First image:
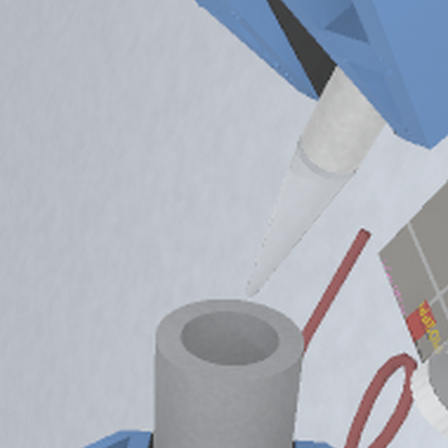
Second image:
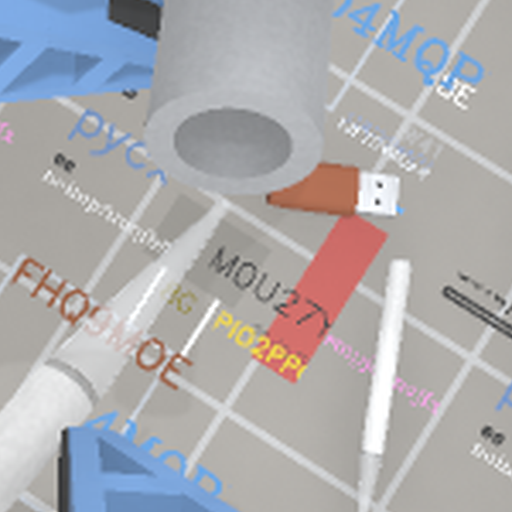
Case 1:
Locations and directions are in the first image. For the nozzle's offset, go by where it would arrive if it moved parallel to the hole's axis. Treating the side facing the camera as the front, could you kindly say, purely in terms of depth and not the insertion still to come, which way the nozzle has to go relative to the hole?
Toward the front
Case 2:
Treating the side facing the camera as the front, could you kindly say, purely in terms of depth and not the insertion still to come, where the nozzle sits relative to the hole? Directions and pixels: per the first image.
Behind it
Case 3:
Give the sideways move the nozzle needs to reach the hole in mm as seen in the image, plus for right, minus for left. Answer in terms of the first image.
-2.0 mm
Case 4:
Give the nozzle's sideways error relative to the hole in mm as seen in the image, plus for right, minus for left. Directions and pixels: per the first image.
+2.0 mm
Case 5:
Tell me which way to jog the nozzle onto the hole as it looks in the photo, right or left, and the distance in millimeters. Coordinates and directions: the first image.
Left, 2.0 millimeters
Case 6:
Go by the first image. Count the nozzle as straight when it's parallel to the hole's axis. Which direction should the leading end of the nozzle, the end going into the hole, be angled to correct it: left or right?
right
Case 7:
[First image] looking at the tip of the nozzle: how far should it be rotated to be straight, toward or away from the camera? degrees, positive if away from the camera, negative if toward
-25°
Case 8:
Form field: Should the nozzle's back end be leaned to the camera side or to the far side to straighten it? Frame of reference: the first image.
The back end should be leaned 25° to the far side.
